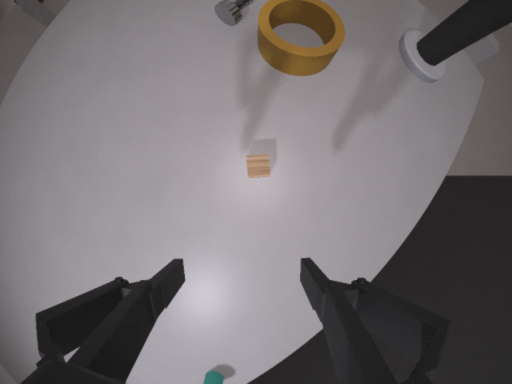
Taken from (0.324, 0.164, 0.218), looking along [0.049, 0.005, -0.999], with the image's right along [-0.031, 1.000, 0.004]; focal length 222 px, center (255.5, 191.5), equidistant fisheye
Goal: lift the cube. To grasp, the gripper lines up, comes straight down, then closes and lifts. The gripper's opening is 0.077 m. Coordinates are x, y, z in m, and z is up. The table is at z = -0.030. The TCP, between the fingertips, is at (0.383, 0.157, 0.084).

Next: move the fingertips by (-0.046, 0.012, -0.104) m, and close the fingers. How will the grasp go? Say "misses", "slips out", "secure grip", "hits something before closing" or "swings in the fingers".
misses
